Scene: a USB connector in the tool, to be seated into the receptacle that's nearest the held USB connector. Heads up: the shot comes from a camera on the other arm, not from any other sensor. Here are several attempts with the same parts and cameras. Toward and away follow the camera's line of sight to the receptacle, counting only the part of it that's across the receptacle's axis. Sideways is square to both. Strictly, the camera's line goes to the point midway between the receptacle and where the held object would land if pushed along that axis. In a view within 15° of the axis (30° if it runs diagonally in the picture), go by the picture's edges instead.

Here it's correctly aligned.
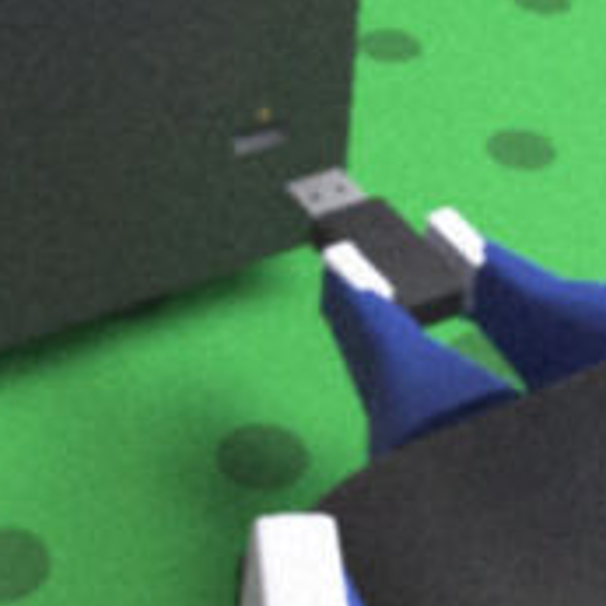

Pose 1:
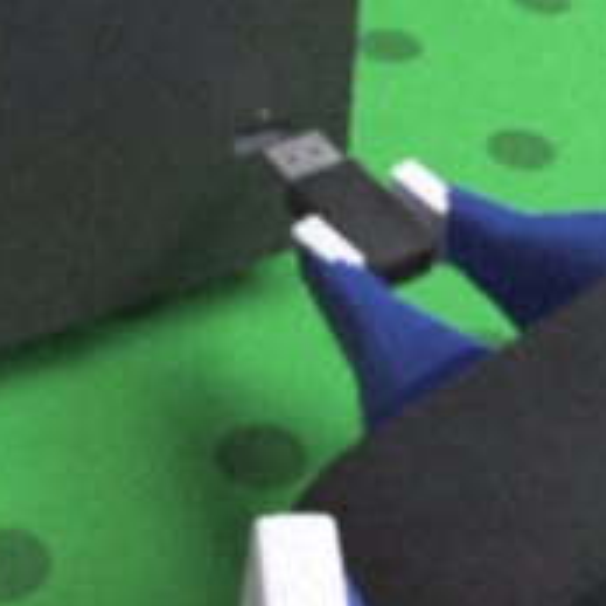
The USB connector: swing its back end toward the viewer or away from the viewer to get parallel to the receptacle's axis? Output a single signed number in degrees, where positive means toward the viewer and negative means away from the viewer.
1
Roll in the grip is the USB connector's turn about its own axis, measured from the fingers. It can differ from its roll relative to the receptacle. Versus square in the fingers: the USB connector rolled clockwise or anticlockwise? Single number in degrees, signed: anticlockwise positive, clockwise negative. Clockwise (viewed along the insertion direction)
-8
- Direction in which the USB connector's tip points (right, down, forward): [-0.41, -0.59, 0.70]

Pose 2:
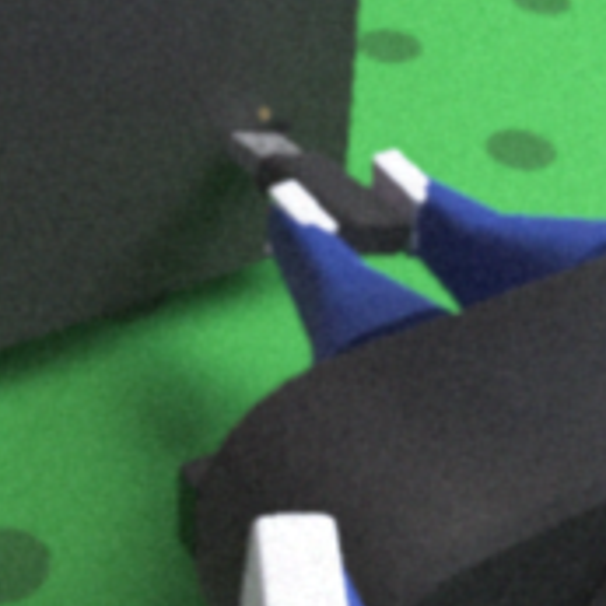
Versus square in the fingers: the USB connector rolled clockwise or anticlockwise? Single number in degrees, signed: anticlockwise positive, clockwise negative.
-21
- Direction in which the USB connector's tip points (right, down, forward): [-0.49, -0.48, 0.72]

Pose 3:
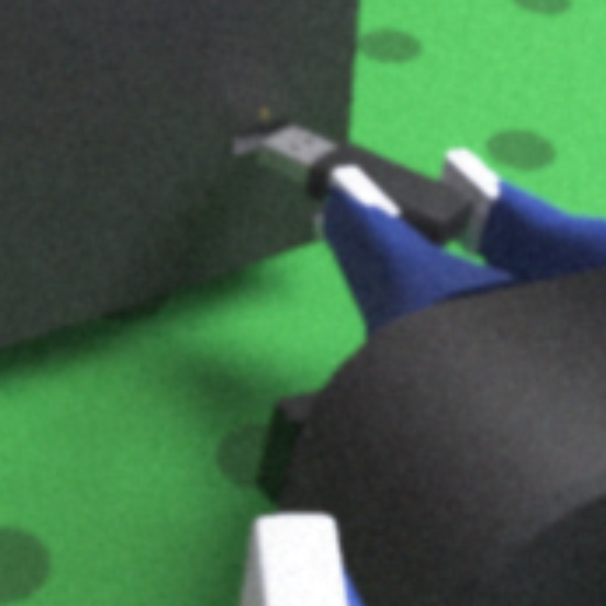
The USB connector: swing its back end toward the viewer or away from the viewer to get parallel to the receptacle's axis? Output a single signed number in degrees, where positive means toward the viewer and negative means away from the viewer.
18
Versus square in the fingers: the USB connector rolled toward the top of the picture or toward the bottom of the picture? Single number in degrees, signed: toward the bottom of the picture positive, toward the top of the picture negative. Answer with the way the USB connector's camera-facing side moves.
-4
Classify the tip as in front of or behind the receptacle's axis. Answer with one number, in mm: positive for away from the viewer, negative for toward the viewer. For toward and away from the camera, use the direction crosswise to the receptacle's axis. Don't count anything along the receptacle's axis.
-2
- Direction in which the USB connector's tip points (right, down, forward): [-0.77, -0.41, 0.49]

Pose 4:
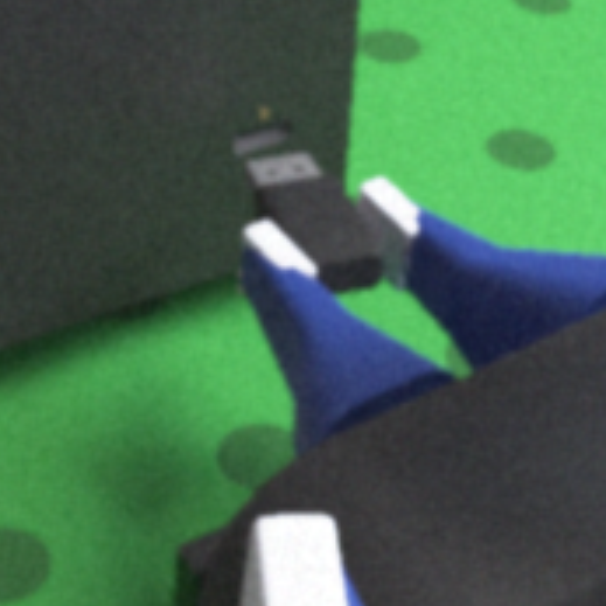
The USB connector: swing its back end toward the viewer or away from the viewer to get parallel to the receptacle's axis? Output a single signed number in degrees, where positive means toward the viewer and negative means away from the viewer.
-15
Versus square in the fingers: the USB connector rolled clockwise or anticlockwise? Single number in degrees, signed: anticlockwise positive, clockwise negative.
-2
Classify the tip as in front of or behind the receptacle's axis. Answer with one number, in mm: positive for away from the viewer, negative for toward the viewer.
-4
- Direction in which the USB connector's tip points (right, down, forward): [-0.17, -0.51, 0.84]

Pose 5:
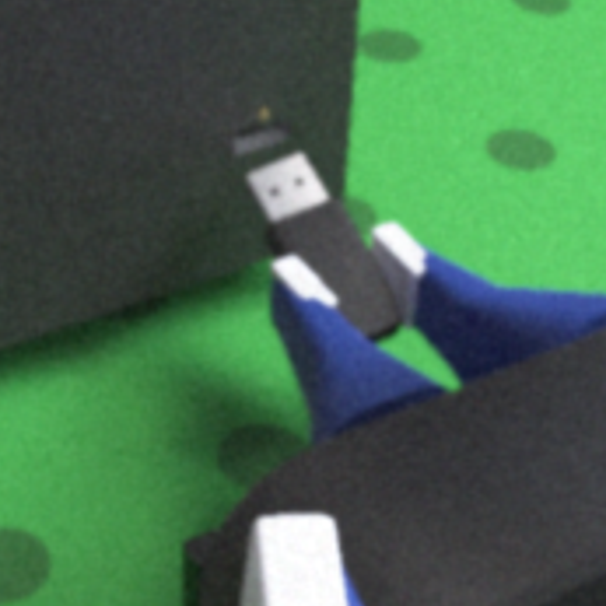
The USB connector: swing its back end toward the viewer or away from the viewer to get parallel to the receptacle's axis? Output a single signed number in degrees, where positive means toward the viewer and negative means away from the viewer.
17
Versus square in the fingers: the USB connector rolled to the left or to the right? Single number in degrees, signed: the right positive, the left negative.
-11
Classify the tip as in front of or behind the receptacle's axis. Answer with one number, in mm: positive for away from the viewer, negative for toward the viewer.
3
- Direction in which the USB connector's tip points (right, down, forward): [-0.39, -0.81, 0.44]

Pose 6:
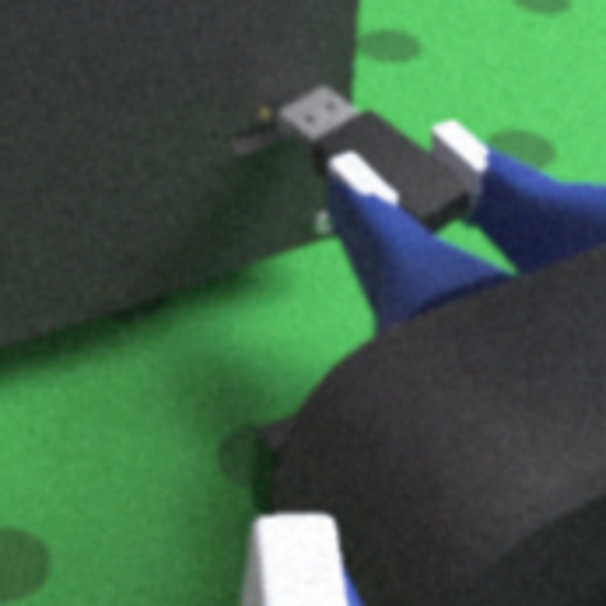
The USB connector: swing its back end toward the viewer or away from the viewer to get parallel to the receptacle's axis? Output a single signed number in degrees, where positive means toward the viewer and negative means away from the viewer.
8
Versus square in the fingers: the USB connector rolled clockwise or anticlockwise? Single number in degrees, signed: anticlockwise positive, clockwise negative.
7
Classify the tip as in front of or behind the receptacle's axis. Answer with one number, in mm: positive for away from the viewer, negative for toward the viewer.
1
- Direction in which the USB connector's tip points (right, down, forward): [-0.55, -0.55, 0.62]

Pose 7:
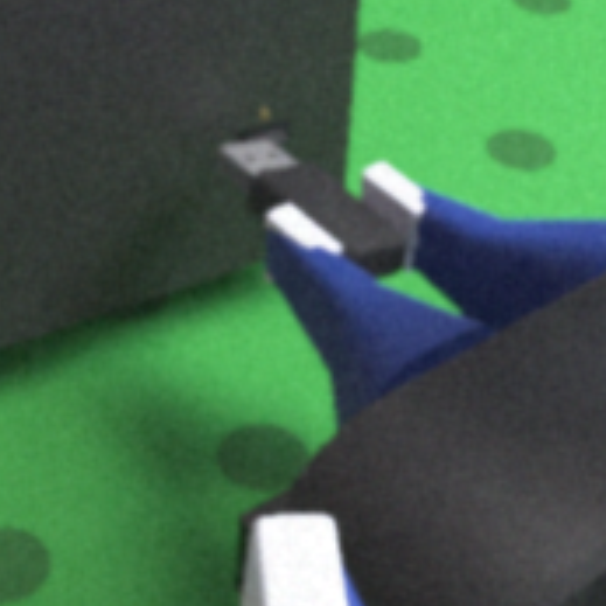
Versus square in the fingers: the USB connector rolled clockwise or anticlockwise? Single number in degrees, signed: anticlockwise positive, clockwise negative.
-15
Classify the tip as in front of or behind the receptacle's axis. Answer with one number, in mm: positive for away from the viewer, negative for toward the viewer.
-7
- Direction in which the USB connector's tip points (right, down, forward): [-0.53, -0.53, 0.66]
